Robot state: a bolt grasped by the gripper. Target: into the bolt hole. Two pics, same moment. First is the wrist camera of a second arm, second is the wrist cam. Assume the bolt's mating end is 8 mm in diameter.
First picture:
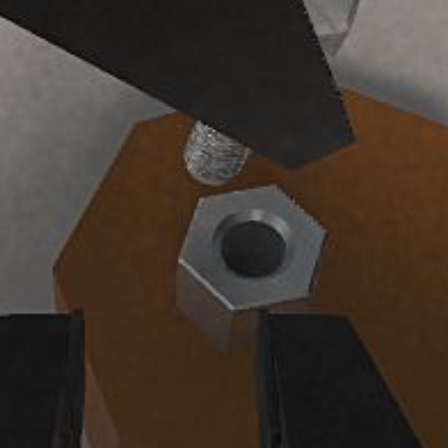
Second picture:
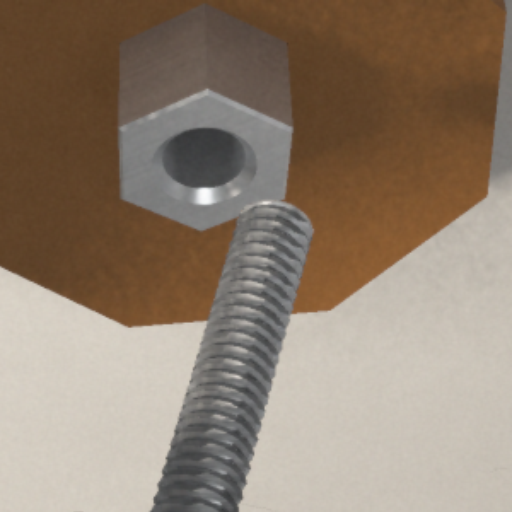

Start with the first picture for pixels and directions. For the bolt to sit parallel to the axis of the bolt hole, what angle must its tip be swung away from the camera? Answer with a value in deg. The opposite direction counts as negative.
-13
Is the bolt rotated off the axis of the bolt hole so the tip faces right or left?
Left
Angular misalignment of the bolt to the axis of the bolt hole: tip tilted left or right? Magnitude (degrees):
Left, 9°
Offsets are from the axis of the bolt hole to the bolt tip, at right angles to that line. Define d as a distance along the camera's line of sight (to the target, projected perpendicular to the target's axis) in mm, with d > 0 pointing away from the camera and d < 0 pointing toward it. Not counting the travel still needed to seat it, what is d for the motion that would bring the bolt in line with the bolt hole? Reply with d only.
-5.0
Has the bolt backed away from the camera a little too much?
Yes
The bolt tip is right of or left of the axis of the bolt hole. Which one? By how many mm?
Left, 6.7 mm
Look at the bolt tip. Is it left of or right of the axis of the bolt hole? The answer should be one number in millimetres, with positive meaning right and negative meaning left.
-6.7
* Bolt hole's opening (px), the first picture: [253, 244]
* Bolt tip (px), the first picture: [212, 158]
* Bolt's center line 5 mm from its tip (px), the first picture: [219, 145]
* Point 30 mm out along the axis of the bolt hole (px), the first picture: [270, 116]
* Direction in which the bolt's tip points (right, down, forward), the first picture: [-0.15, 0.26, 0.96]
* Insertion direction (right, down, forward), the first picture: [-0.02, 0.48, 0.88]
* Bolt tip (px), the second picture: [276, 223]
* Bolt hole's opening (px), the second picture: [204, 167]
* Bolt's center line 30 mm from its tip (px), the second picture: [204, 474]
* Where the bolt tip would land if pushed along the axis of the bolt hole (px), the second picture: [271, 135]
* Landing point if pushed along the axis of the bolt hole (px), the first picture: [208, 208]
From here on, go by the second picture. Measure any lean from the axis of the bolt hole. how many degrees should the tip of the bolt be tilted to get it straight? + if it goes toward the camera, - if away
-3°
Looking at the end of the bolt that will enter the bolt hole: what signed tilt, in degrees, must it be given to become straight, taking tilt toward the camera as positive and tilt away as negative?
-3°
